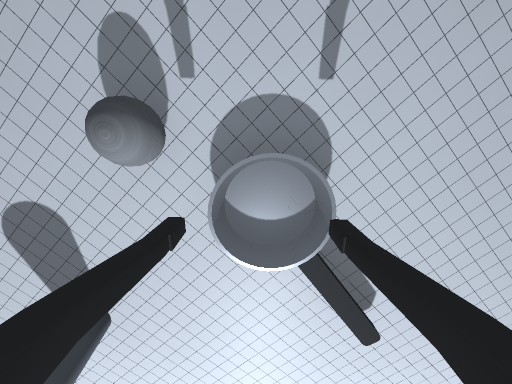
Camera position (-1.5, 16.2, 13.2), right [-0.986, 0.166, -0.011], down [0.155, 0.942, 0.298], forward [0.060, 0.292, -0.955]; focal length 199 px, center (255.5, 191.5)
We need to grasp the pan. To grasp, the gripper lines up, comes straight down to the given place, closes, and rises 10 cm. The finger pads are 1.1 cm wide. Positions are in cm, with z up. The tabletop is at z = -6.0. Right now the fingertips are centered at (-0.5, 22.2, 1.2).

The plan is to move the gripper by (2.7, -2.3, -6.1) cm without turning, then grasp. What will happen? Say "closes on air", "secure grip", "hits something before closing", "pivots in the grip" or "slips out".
pivots in the grip

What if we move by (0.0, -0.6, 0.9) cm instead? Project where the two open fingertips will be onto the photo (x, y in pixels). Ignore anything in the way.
(178, 222) and (333, 224)

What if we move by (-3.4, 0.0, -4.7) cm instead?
(241, 194) and (349, 196)

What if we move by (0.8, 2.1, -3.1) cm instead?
(195, 231) and (308, 233)

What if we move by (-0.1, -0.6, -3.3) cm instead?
(198, 199) and (315, 200)

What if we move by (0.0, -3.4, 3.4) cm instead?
(139, 193) and (350, 195)

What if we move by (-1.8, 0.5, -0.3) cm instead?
(214, 225) and (355, 227)

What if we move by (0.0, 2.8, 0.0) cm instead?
(195, 259) and (331, 261)
